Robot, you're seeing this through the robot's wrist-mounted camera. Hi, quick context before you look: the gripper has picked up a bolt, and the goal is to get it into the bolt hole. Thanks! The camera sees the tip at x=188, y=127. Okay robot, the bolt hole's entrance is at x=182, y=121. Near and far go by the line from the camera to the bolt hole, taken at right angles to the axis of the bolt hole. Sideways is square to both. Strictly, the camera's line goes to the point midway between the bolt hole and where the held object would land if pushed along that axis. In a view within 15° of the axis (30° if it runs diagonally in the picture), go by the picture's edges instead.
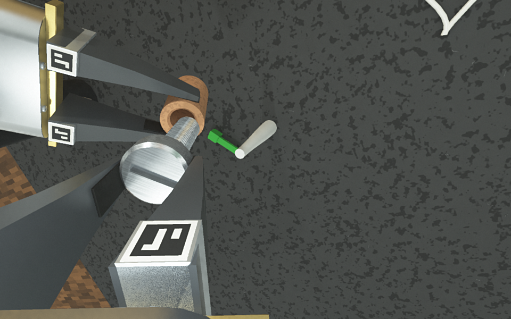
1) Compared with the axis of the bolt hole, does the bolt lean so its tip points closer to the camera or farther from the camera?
Farther

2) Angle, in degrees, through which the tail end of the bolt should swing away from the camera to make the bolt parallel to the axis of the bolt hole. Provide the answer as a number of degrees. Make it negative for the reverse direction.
11

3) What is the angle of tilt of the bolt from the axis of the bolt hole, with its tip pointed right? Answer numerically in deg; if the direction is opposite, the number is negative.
8

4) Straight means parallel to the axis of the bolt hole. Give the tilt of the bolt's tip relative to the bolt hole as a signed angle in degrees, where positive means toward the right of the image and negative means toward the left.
+8°
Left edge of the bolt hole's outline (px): x=169, y=117
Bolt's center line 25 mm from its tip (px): x=181, y=137
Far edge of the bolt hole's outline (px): x=179, y=131
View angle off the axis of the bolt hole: 30°
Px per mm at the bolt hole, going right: 1.2
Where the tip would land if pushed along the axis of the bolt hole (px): x=188, y=123
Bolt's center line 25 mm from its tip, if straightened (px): x=184, y=144
